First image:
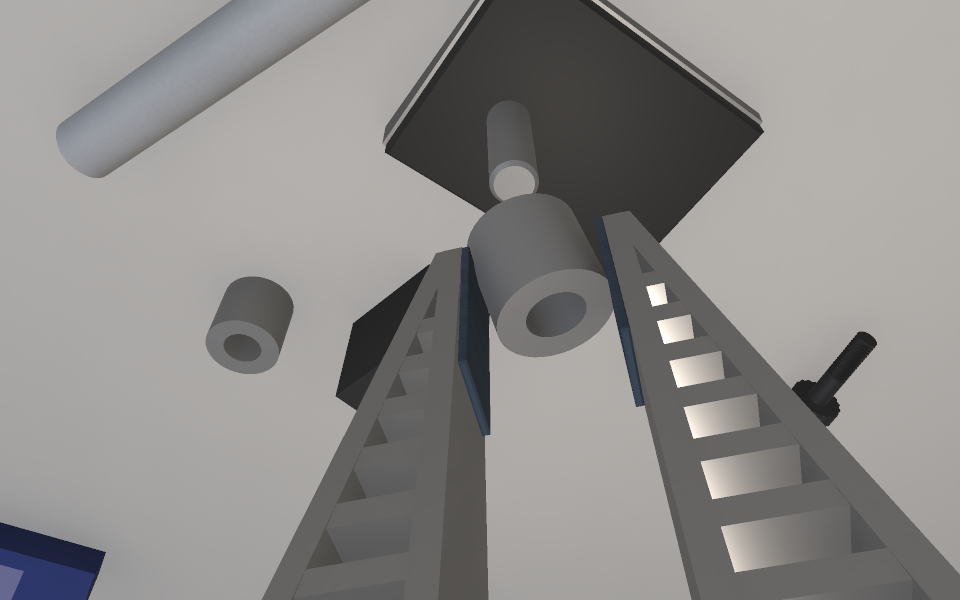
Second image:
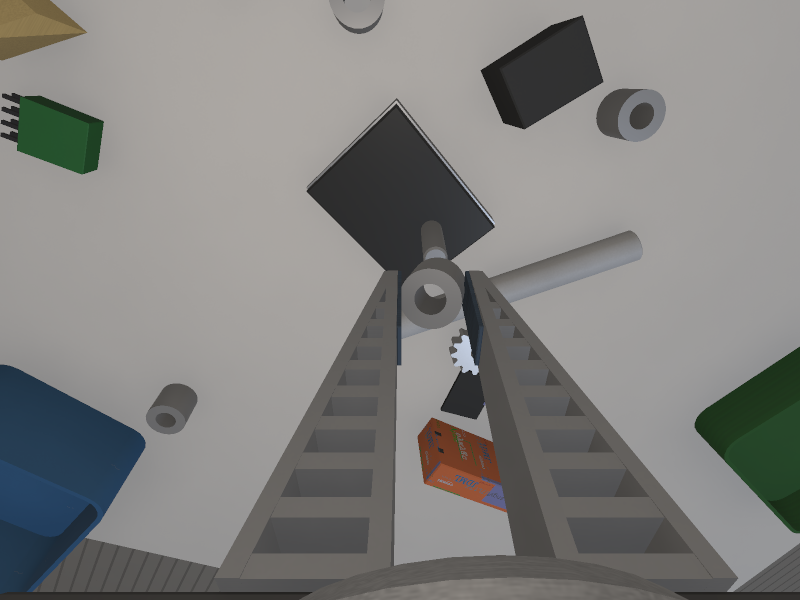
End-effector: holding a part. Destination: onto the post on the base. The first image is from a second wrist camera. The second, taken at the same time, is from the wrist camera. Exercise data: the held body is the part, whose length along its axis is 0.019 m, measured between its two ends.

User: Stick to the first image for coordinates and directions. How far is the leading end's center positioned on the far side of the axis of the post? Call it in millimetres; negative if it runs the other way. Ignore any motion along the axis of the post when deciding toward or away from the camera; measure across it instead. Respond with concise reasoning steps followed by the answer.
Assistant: The first image: leading end at [521, 237], post at [514, 184]
The second image: leading end at [437, 284], post at [435, 258]
Let g be the gap along the axis, d the offset away from the first image's camera, and s the offset to the right in the first image
s ≈ 0.4 mm
In the first image it looks 9.2 mm out along the axis: 0.46 g + 0.89 d = 9.2
In the second image it looks 9.2 mm out along the axis: 0.43 g - 0.86 d - 0.27 s = 9.2
Solving: g = 20.8 mm, d = -0.4 mm
Final answer: -0.4
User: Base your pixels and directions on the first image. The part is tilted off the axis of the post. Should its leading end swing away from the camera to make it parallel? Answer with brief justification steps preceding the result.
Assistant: Leading end at [521, 237]
10 mm back along its center line: [539, 277]
If it were straight, that would be at [524, 269]
The difference has a component of 10.6 px away from the camera
At about 5.07 px/mm, that's 10.6 / 5.07 = 2.1 mm
Its back end leans asin(2.1 / 10) = 12° that way, so its leading end points toward the camera
Final answer: Yes
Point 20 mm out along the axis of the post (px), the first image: [519, 238]
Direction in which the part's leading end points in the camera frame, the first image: [-0.26, -0.69, 0.67]
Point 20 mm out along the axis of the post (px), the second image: [439, 282]
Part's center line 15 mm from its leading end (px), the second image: [431, 296]
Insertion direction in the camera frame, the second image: [0.00, -0.51, 0.86]
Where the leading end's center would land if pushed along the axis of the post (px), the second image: [434, 259]
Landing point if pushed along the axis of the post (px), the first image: [516, 182]
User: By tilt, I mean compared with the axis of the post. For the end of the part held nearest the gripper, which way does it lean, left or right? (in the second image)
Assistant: left
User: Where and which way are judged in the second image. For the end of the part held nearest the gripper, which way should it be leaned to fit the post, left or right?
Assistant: right
